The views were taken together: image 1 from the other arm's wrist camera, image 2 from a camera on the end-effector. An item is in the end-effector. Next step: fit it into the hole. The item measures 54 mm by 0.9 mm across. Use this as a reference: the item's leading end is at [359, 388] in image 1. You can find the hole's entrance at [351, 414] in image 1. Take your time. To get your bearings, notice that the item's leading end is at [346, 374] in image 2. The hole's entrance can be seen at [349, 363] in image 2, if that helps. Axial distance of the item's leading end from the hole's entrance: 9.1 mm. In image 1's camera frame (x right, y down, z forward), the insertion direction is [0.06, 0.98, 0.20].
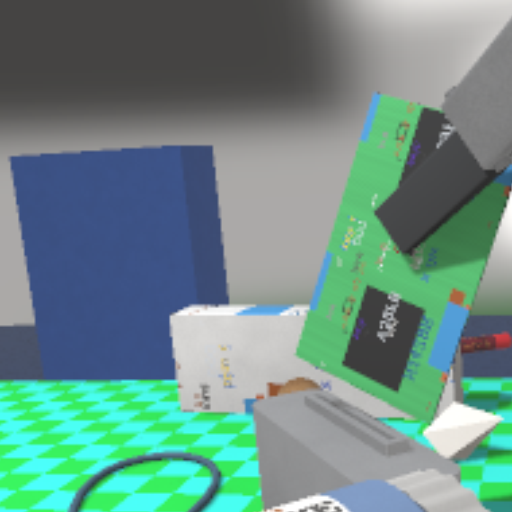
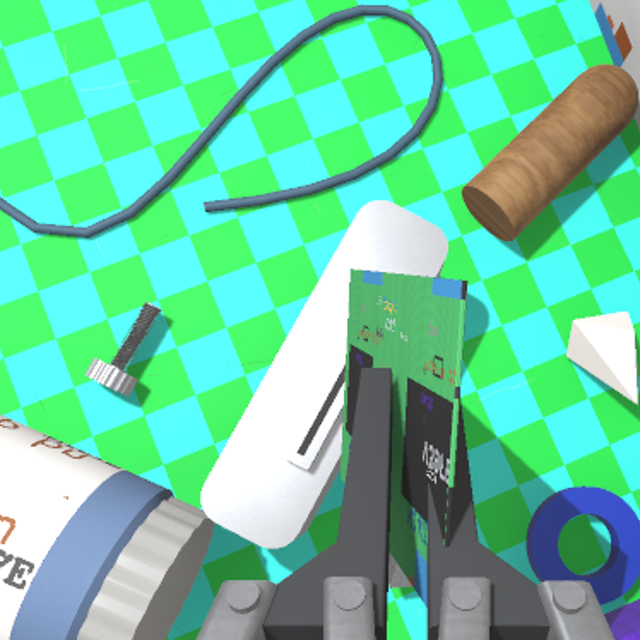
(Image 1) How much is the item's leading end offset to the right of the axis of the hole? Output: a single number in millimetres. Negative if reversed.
3.1
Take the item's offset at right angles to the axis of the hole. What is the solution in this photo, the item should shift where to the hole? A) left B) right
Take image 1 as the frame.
A
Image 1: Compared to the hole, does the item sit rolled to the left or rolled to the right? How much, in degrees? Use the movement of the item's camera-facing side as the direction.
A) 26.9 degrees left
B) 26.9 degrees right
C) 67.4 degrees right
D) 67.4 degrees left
B
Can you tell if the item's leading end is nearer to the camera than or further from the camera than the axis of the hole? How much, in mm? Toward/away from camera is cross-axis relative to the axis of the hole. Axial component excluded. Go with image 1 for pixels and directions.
nearer, 3.2 mm
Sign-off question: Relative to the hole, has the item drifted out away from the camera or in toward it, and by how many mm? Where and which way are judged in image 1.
In toward the camera, 3.2 mm
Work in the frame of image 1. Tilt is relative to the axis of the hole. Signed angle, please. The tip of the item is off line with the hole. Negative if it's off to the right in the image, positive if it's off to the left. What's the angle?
21.0°
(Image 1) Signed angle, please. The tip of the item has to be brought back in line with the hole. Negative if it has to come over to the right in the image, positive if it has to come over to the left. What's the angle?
-21.0°
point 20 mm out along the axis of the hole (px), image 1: [346, 352]
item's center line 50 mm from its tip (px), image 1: [409, 232]
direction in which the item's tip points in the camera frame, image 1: [-0.30, 0.94, 0.18]
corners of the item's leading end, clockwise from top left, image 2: [349, 274], [353, 274], [343, 471], [340, 471]
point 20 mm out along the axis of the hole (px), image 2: [348, 349]
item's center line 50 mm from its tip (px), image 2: [394, 412]
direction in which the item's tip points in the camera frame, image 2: [-0.29, -0.14, 0.95]
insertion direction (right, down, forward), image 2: [-0.08, 0.16, 0.98]
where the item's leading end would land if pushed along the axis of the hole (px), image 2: [347, 379]
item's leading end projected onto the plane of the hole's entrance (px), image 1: [361, 417]
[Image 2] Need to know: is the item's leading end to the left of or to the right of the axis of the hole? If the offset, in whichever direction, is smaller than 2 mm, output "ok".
ok
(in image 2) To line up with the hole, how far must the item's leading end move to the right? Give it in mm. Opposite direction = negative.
0.6
